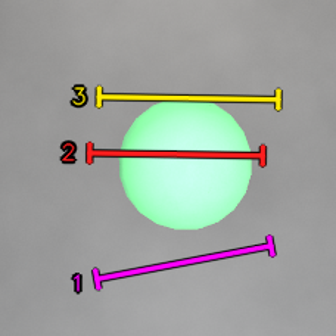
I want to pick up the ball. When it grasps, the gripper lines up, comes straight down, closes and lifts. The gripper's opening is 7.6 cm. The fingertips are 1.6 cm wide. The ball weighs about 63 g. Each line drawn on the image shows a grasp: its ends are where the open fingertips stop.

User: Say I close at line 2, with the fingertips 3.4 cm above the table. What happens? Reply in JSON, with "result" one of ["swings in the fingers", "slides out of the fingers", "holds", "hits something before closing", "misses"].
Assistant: {"result": "holds"}
